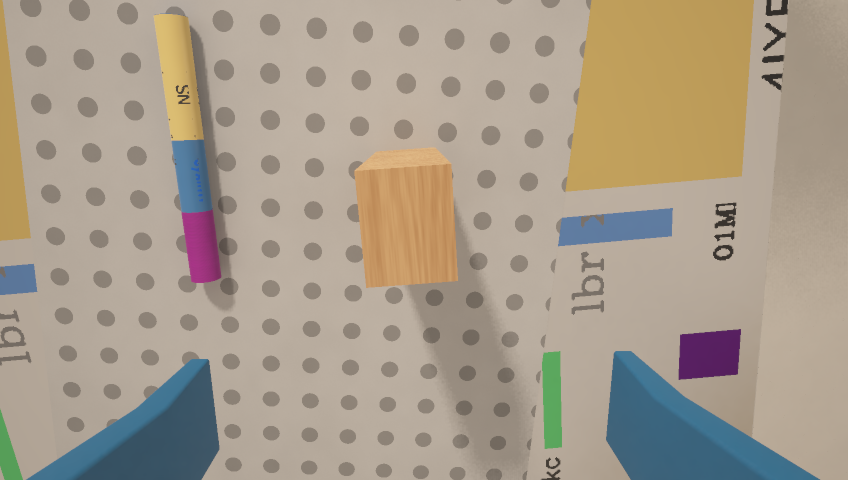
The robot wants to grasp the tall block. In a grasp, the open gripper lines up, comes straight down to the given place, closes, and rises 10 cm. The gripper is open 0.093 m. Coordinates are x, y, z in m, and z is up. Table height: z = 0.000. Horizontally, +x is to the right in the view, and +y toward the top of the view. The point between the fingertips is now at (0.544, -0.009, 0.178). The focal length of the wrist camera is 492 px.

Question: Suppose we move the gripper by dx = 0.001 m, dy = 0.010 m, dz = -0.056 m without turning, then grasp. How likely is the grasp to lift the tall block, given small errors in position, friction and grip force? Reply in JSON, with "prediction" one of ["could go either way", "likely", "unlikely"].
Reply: {"prediction": "unlikely"}

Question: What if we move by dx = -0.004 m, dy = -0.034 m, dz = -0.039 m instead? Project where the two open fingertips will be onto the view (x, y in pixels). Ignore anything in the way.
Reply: (258, 431) and (541, 425)

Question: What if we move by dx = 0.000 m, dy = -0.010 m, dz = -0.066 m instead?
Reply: (287, 329) and (537, 325)

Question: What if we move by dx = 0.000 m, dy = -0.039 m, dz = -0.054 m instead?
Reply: (283, 418) and (541, 412)

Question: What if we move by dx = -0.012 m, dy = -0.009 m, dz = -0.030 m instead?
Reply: (215, 375) and (529, 369)
